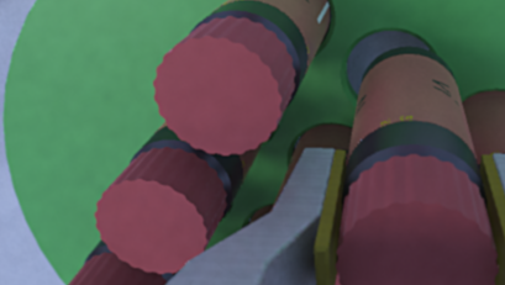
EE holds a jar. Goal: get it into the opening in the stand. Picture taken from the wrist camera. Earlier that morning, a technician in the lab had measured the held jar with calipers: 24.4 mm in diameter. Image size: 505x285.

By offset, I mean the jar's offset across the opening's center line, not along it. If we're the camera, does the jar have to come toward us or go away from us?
away from us

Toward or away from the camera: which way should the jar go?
Away from the camera

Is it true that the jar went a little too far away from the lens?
No

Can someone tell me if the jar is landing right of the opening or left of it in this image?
It's landing right of it.

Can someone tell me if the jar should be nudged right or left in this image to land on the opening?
It should be nudged left.

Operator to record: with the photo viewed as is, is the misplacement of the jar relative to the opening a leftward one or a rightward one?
Rightward
